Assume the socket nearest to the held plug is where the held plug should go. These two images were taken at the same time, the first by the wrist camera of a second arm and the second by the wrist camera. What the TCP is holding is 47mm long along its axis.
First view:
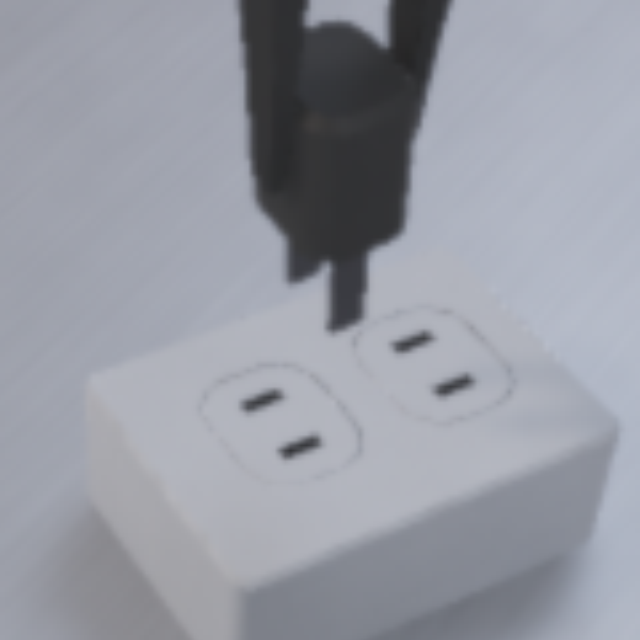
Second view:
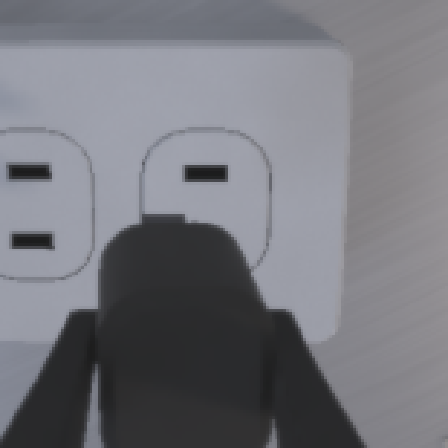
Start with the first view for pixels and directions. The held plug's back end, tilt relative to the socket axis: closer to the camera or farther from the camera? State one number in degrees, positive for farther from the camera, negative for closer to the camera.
-5

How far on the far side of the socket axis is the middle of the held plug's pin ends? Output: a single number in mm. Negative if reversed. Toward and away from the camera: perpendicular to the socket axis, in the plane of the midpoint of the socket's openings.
4.5

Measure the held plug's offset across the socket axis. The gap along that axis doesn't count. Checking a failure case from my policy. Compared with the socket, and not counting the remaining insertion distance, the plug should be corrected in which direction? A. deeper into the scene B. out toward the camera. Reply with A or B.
B
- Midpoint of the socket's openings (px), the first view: (281, 423)
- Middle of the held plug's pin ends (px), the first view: (324, 302)
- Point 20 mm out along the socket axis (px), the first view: (288, 334)
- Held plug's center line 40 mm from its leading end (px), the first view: (334, 105)
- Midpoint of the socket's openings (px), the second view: (205, 207)
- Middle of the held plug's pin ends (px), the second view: (163, 258)
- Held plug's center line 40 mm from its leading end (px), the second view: (183, 368)
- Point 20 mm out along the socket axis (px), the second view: (208, 246)
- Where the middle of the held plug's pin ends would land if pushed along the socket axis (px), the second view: (165, 210)
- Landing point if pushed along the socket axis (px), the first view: (314, 407)

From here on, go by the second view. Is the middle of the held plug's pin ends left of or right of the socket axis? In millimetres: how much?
Left, 7.0 mm

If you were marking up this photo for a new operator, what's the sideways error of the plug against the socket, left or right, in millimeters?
Left, 7.0 mm
